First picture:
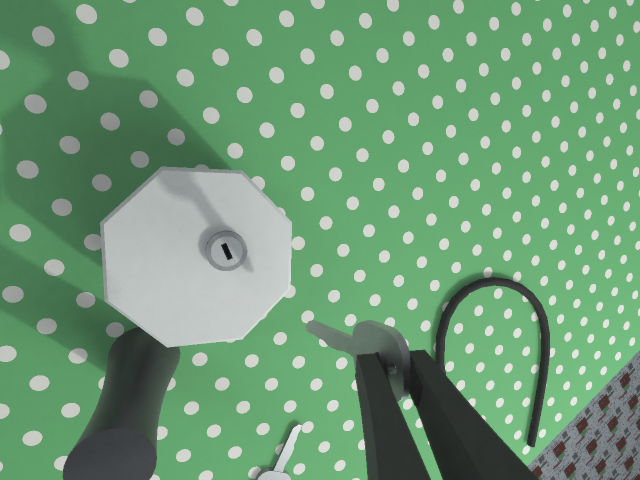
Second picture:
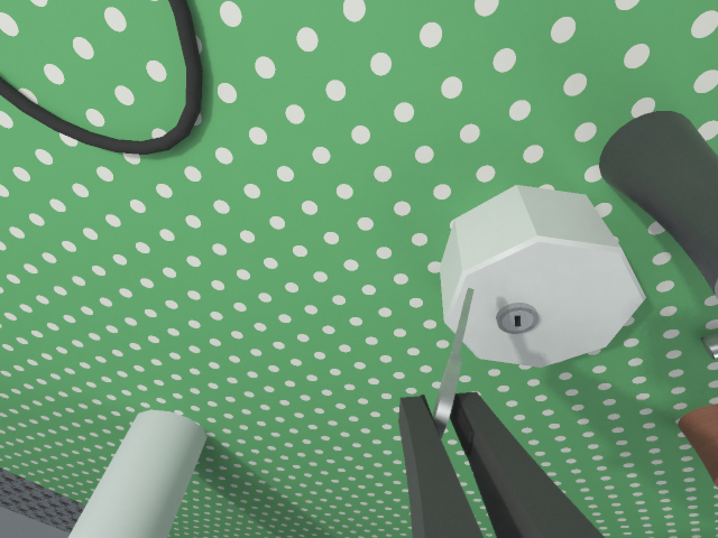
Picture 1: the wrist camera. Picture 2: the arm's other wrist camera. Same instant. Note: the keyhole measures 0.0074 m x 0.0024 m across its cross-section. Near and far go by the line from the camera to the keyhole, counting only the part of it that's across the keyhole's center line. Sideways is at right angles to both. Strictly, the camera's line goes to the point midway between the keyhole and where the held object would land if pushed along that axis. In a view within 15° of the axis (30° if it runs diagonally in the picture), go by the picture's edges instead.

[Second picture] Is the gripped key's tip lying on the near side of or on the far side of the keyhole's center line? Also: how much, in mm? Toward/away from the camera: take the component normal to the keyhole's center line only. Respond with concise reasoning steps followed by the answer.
Tip at (470, 290), keyhole at (517, 321)
Gap along the axis ≈ 18.0 mm
Pushed straight in, it lands at (465, 258)
Its miss has a component of 70.6 px to the near side
Scale that way ≈ 1.73 px/mm
Offset = 70.6 / 1.73 = 40.8 mm
=> Near side, 40.8 mm
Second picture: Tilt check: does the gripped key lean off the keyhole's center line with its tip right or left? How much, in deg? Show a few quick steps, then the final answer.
Tip at (470, 290)
50 mm back along its center line: (439, 420)
If it were straight, that would be at (491, 422)
The difference has a component of 51.9 px left
At about 3.81 px/mm, that's 51.9 / 3.81 = 13.6 mm
Its rear end leans asin(13.6 / 50) = 16° that way, so its tip points right
=> Right, 16 degrees
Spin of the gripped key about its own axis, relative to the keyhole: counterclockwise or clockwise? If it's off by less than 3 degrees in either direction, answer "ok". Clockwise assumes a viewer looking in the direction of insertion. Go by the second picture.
Clockwise
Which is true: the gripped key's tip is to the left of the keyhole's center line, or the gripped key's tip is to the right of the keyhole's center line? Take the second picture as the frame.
Left
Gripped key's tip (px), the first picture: (307, 327)
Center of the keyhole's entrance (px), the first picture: (226, 251)
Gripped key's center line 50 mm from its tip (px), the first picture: (394, 366)
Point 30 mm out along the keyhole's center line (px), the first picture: (233, 267)
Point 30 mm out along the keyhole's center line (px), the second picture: (533, 379)
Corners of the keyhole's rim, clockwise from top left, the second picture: (514, 315), (520, 315), (520, 326), (515, 326)
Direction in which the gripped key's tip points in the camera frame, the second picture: [0.35, -0.67, 0.65]
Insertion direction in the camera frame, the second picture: [0.10, -0.64, 0.76]
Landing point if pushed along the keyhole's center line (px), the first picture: (296, 312)
